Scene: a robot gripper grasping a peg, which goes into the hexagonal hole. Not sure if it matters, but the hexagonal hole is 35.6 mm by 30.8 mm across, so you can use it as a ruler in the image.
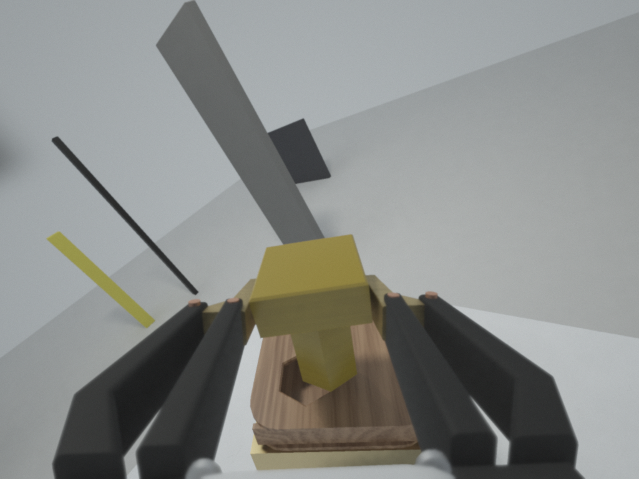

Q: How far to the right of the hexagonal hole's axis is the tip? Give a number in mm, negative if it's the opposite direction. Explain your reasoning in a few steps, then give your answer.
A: Tip at (329, 364), hexagonal hole at (307, 375)
Gap along the axis ≈ 11.0 mm
Pushed straight in, it lands at (330, 376)
Its miss has a component of 22.6 px to the right
Scale that way ≈ 1.66 px/mm
Offset = 22.6 / 1.66 = 13.6 mm
Answer: 13.6

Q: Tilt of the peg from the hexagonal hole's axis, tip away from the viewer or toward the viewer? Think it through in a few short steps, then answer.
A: If it were straight, the peg would be seen about 36° from end-on
It's seen about 42° from end-on
Its rear end leans 42 - 36 = 6° away from the viewer, so its tip points toward the viewer
Answer: toward

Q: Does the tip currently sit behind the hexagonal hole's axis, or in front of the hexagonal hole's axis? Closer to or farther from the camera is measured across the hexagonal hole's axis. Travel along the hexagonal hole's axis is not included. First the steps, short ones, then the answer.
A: Tip at (329, 364), hexagonal hole at (307, 375)
Gap along the axis ≈ 11.0 mm
Pushed straight in, it lands at (330, 376)
Its miss has a component of 3.7 px toward the viewer
Scale that way ≈ 1.51 px/mm
Offset = 3.7 / 1.51 = 2.5 mm
Answer: in front

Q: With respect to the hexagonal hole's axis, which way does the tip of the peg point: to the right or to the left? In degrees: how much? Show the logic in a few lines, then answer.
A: Tip at (329, 364)
50 mm back along its center line: (314, 294)
If it were straight, that would be at (323, 300)
The difference has a component of 7.8 px to the left
At about 2.0 px/mm, that's 7.8 / 2.0 = 3.9 mm
Its rear end leans asin(3.9 / 50) = 4° that way, so its tip points to the right
Answer: 4° right

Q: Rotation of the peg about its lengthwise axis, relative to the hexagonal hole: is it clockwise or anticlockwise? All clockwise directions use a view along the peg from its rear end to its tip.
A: anticlockwise

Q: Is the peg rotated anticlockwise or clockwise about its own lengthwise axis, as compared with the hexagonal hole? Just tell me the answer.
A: anticlockwise
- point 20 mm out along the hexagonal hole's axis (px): (303, 354)
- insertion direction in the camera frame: [0.08, 0.85, 0.52]
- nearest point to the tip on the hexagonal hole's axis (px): (305, 364)
